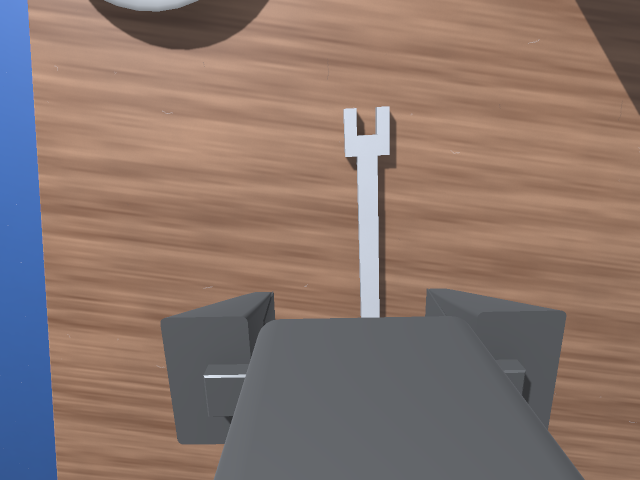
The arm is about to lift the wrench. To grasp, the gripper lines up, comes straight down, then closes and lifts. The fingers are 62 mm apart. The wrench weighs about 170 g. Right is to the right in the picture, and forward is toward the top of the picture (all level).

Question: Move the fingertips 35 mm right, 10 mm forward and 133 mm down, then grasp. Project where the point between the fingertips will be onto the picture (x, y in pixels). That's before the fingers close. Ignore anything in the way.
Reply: (385, 214)

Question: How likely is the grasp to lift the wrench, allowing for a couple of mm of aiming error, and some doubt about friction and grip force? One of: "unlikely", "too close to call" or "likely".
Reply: likely

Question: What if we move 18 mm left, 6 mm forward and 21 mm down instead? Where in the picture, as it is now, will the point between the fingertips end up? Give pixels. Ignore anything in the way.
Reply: (306, 274)

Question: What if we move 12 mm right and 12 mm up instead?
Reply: (383, 319)
